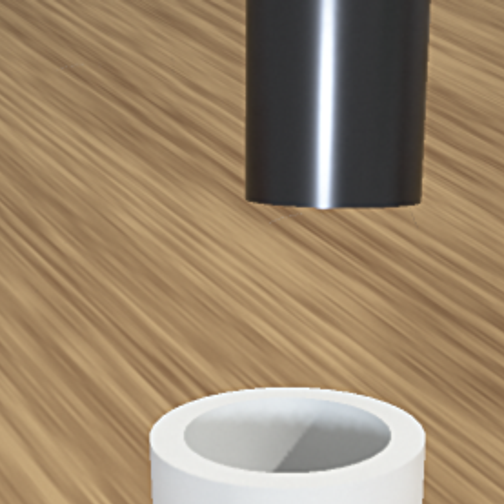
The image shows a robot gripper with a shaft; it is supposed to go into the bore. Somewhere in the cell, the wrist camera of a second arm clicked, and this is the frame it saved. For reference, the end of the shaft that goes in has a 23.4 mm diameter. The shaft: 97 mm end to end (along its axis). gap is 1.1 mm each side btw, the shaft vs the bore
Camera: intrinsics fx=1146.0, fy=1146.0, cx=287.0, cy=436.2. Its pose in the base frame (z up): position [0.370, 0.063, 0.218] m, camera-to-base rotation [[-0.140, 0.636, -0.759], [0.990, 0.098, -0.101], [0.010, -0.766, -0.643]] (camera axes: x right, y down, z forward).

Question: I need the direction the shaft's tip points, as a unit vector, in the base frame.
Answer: [0.40, 0.05, -0.92]

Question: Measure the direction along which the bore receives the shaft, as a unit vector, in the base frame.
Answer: [0.31, 0.05, -0.95]

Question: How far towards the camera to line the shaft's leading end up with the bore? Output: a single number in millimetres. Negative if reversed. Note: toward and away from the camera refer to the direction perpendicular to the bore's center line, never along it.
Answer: +21.1

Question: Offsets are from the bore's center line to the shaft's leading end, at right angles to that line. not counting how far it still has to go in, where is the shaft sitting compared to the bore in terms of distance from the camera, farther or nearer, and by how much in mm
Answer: farther, 21.1 mm

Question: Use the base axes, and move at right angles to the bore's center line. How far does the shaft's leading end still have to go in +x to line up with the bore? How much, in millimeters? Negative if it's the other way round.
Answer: +20.6

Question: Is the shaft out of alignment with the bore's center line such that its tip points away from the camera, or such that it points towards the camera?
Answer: Towards

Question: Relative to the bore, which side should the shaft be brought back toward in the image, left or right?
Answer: Left

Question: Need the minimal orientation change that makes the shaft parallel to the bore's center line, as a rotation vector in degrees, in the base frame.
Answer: [0, 5, 0]

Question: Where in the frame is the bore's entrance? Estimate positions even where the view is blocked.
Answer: [287, 432]

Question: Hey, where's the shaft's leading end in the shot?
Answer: [332, 200]

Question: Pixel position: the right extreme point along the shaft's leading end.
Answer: [420, 201]

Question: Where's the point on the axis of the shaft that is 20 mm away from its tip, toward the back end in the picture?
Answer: [337, 40]

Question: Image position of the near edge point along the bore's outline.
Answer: [285, 473]

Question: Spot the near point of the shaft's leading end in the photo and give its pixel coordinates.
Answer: [334, 208]

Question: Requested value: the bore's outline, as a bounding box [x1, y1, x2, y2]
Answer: [183, 397, 391, 473]

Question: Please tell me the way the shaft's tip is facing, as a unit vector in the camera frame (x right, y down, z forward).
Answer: [-0.01, 0.96, 0.28]

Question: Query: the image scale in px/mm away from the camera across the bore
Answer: 2.9

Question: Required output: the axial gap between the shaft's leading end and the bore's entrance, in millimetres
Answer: 24.8 mm

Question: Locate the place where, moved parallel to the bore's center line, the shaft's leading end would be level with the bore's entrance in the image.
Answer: [330, 377]

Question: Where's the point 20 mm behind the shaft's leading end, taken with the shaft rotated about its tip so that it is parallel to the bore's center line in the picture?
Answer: [335, 40]
